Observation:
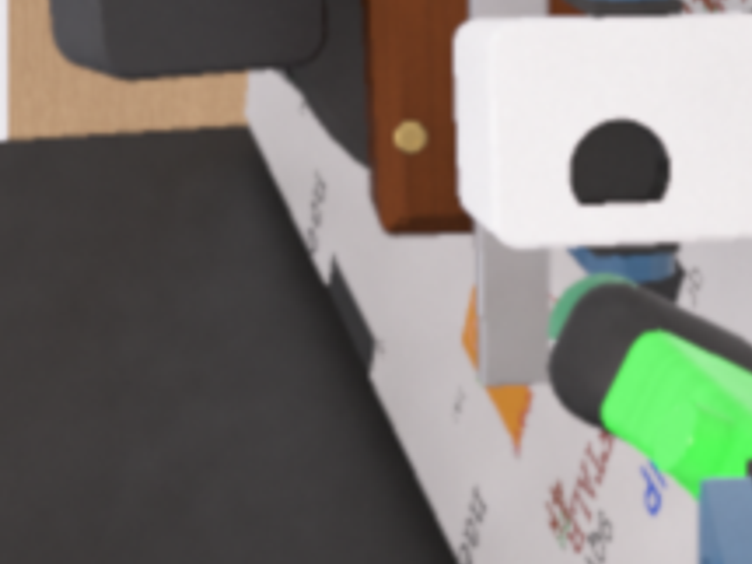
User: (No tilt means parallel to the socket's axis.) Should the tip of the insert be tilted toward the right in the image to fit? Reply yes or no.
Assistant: yes
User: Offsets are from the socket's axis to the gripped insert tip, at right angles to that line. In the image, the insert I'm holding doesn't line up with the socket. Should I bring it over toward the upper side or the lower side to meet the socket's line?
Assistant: upper
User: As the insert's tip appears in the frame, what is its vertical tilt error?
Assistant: Tip tilted up
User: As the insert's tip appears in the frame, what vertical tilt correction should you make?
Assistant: Tip tilted down
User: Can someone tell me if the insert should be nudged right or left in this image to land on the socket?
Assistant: It should be nudged right.
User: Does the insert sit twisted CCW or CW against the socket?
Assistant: It sits twisted 28° CW.
